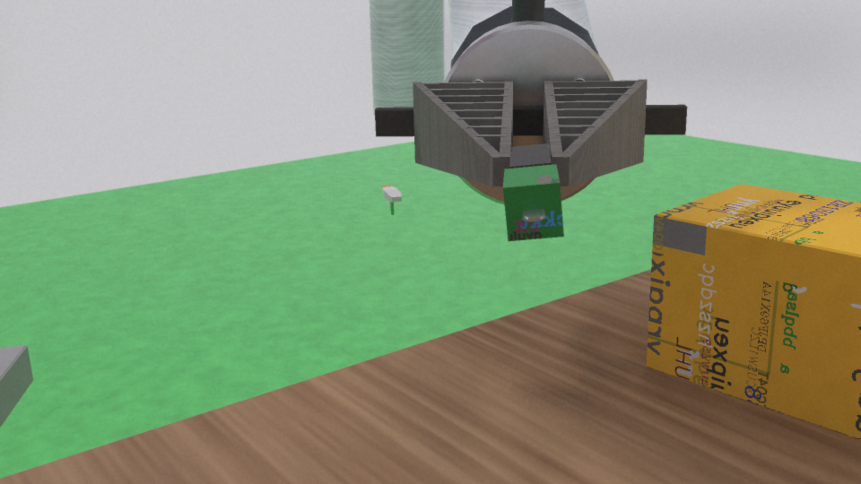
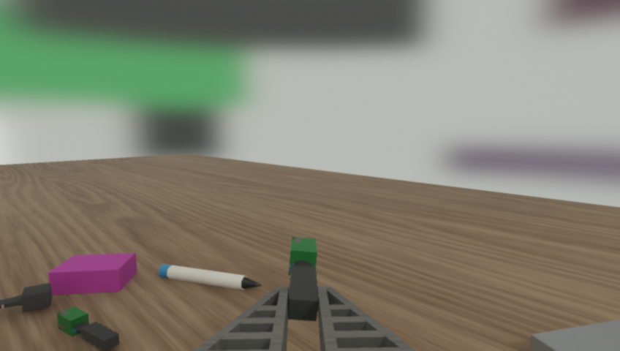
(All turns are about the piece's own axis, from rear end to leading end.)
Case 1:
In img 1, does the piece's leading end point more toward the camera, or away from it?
Toward
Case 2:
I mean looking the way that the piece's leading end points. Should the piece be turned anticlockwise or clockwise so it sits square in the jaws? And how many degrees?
Anticlockwise, 5 deg
